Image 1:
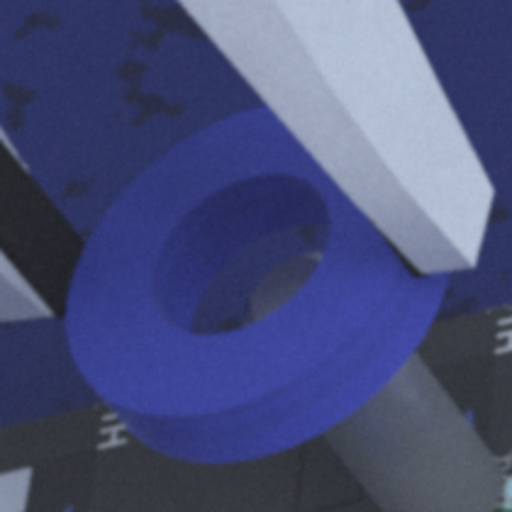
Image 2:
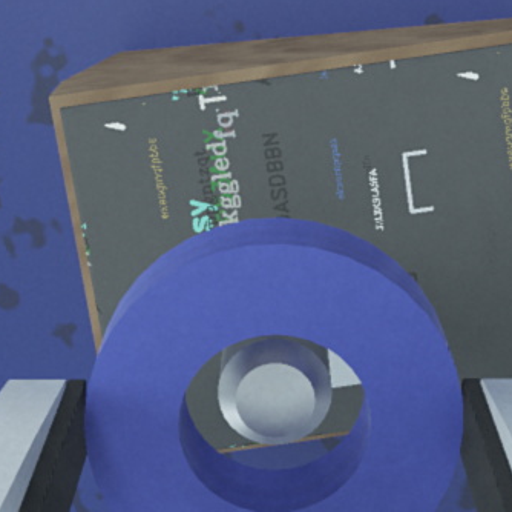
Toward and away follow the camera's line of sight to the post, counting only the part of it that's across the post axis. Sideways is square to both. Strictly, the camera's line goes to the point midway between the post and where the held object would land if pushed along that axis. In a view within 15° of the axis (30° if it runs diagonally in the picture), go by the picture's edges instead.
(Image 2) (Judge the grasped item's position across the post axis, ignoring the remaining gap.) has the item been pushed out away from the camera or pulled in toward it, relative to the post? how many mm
pulled in toward the camera, 2.3 mm
